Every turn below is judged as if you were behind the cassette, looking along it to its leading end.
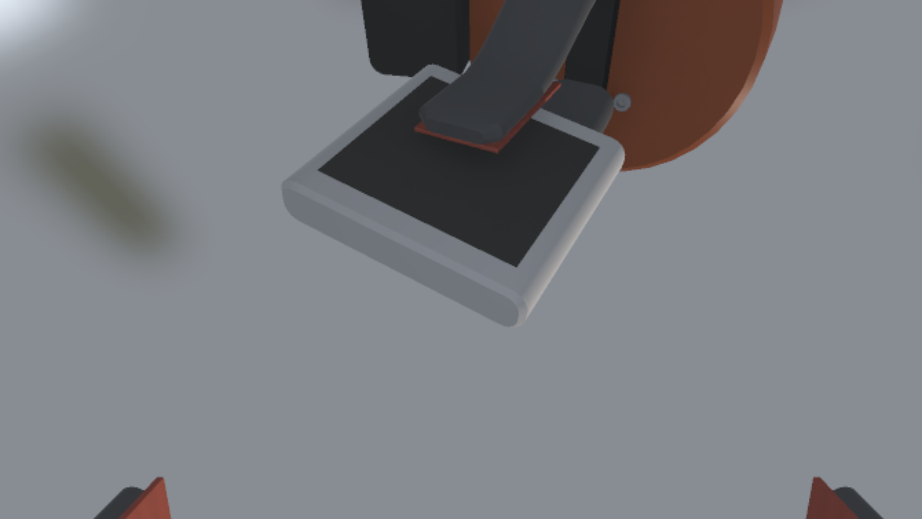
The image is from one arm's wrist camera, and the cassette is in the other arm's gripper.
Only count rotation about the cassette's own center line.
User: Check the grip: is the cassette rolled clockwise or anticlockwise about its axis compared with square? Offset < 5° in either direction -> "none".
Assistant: anticlockwise

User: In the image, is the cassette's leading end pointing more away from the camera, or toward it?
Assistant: toward
